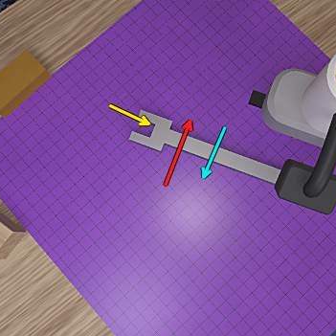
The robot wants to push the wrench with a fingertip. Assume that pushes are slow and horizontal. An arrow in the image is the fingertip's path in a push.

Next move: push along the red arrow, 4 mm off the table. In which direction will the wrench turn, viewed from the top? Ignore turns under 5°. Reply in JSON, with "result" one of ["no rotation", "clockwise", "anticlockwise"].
{"result": "clockwise"}
